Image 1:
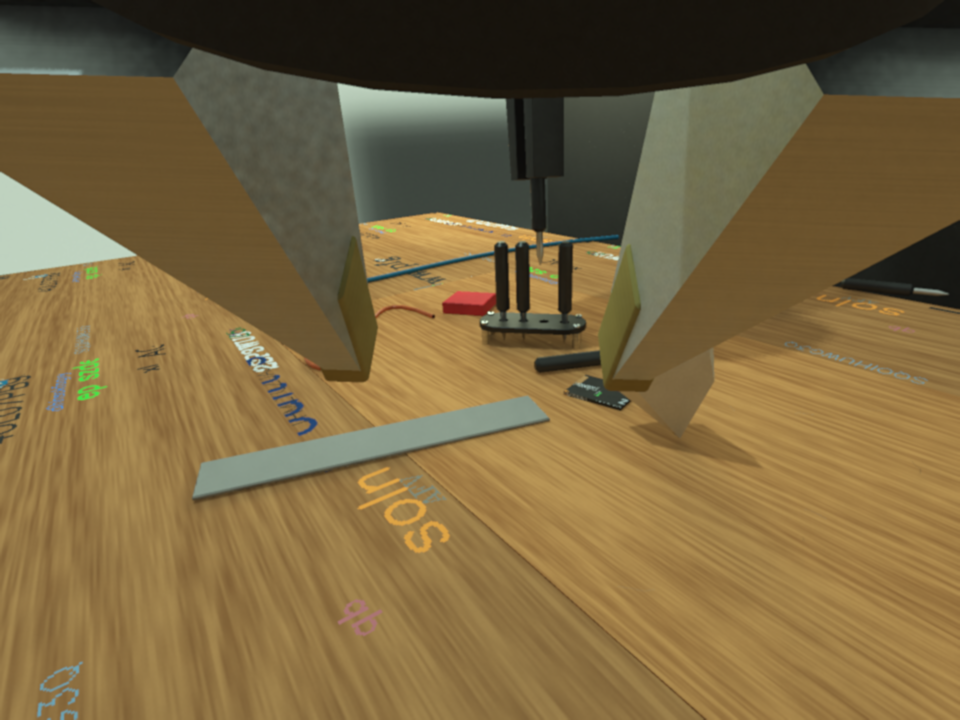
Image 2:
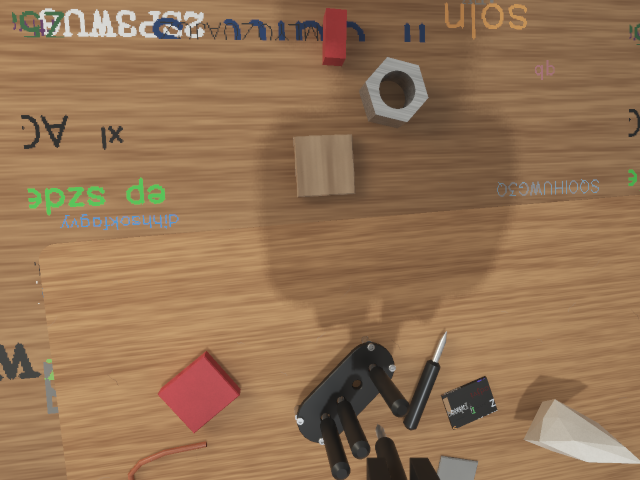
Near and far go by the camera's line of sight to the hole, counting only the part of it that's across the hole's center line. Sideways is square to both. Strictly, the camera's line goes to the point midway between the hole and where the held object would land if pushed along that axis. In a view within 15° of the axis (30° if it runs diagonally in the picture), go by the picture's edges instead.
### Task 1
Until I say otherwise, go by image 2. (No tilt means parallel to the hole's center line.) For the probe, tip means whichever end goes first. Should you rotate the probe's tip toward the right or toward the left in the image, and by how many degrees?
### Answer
Toward the left, 5°

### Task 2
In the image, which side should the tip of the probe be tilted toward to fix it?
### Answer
Left

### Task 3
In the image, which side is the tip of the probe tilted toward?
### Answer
Right

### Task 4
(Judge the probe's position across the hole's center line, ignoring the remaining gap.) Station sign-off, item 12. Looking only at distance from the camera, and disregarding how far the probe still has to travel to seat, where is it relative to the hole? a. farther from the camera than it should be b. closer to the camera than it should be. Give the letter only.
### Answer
a

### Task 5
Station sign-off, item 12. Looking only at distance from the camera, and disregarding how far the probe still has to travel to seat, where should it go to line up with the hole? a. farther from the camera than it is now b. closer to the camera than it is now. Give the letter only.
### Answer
b

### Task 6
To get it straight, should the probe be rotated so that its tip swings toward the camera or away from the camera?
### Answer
Toward the camera
